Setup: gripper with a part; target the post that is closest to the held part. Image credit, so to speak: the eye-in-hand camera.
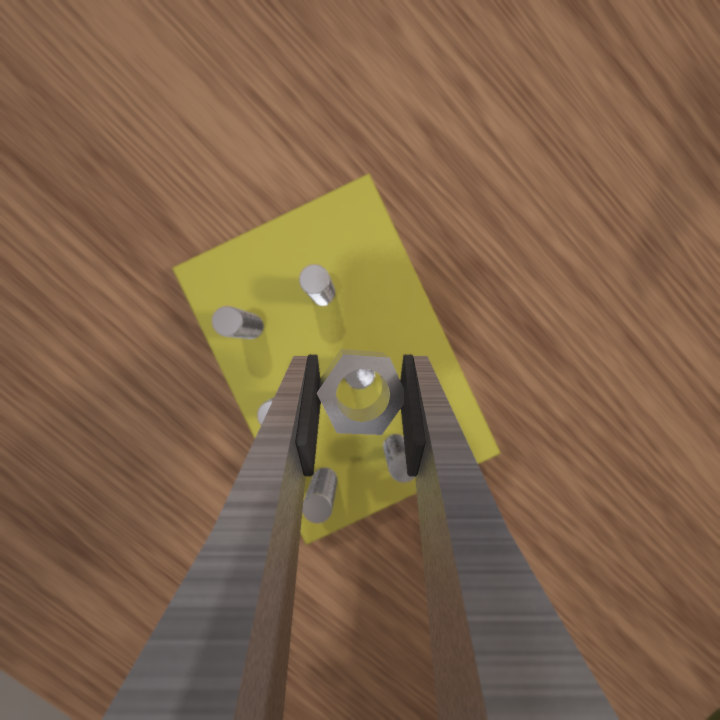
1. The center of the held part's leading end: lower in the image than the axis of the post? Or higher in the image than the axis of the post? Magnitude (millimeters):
0 mm
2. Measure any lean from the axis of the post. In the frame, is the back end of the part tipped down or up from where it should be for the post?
down
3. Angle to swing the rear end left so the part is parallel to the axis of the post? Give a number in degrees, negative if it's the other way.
+7
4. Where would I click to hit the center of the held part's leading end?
(358, 385)
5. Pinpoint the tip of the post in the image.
(359, 374)
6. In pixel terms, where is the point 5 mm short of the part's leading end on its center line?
(361, 391)
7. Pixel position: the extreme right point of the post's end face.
(374, 374)
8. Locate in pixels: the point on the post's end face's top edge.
(359, 359)
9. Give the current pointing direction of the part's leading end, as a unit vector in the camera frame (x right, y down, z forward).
[-0.12, -0.15, 0.98]
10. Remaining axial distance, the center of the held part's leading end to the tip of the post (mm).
Hard to tell from nearly end-on: about 28 to 40 mm. A side view would settle it.
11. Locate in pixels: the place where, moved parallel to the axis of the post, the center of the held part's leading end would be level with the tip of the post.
(358, 374)
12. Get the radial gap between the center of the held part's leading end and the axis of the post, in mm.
0 mm
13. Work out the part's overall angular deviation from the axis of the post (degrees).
10 deg
